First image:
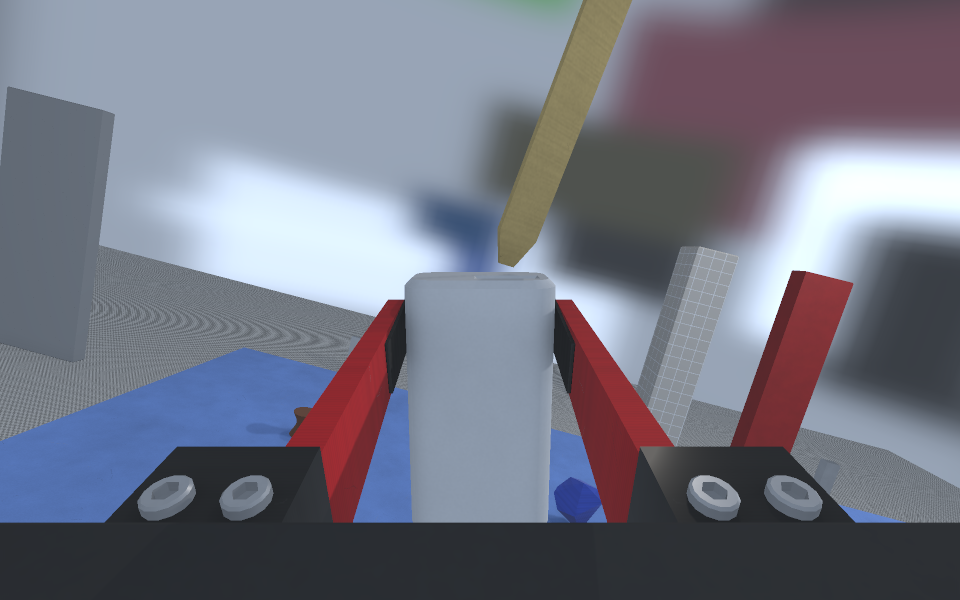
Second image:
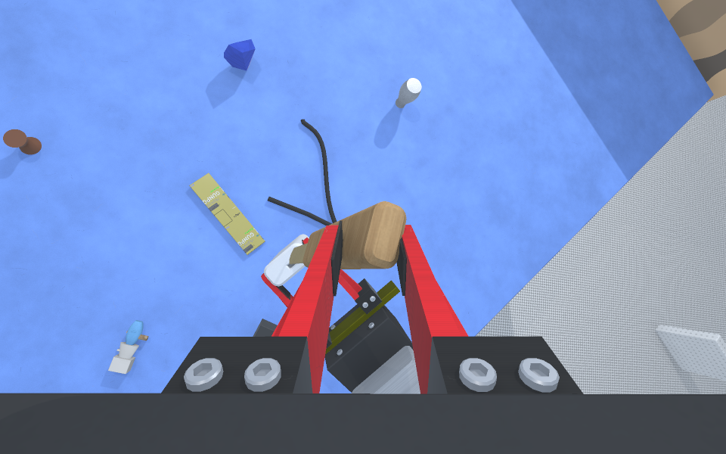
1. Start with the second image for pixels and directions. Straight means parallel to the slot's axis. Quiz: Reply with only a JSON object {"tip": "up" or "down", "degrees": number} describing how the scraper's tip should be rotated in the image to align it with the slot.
{"tip": "up", "degrees": 11.7}
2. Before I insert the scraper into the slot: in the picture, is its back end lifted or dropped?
Lifted
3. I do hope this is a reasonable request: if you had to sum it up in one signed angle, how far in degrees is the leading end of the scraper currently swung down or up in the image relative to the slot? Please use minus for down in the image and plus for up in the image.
-11.7°
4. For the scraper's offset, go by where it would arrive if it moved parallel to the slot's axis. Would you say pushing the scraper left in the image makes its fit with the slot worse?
Yes
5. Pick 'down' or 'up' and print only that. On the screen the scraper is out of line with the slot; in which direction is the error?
up
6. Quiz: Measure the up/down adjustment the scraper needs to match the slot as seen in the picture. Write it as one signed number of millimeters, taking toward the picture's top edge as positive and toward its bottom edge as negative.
-4.4 mm
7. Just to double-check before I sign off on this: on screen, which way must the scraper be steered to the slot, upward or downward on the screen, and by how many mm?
Downward, 4.4 mm
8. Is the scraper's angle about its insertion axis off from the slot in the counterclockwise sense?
Yes.
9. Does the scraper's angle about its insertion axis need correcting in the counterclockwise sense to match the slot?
No.
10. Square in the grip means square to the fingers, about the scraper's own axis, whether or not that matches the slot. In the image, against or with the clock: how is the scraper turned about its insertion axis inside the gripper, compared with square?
with the clock
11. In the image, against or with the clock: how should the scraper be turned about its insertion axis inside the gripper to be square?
against the clock
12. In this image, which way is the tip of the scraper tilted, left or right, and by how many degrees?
Left, 16.6 degrees
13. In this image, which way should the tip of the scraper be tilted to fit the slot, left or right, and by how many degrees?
Right, 16.6 degrees
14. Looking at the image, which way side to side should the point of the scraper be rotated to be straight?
Right
